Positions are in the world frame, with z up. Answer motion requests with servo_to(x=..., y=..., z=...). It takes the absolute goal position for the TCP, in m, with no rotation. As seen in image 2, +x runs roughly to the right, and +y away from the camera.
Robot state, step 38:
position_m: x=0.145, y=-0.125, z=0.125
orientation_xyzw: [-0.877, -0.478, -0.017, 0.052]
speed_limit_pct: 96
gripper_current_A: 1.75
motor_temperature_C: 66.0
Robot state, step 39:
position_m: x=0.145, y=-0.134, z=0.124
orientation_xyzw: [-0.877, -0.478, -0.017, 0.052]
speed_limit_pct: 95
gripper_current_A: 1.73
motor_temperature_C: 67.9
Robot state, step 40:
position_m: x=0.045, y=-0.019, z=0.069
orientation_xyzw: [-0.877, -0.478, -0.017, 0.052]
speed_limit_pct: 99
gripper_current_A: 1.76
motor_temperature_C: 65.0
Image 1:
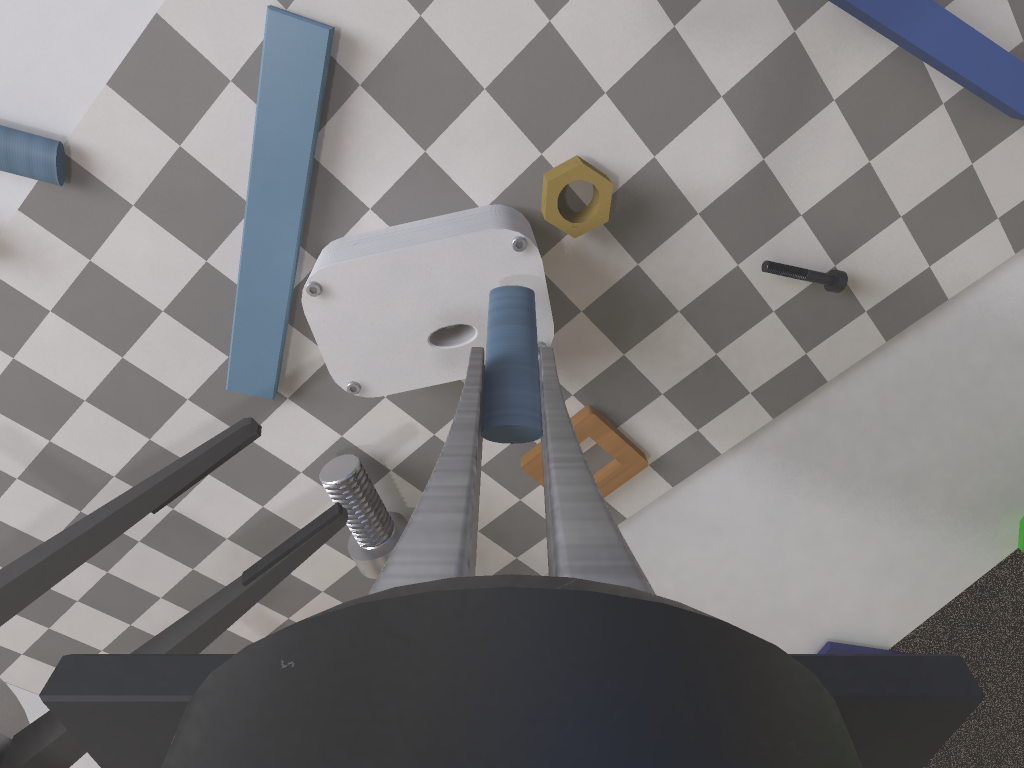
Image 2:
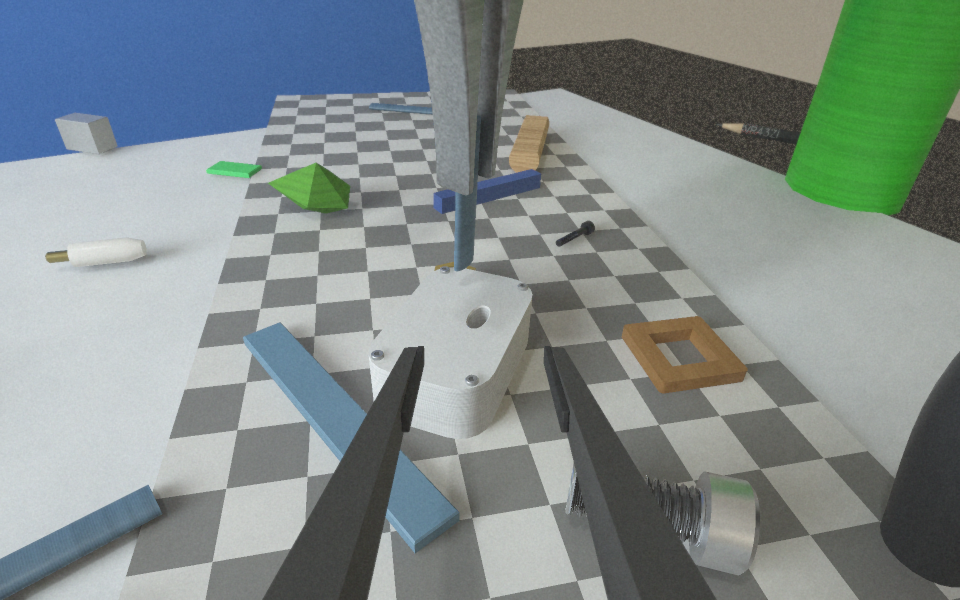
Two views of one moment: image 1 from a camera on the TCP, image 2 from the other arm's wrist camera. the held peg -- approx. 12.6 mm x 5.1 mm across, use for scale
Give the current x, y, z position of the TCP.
x=0.045, y=-0.019, z=0.069
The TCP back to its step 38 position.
servo_to(x=0.145, y=-0.125, z=0.125)
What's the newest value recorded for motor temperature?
65.0 C
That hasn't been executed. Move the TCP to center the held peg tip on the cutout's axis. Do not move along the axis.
servo_to(x=0.050, y=-0.043, z=0.069)
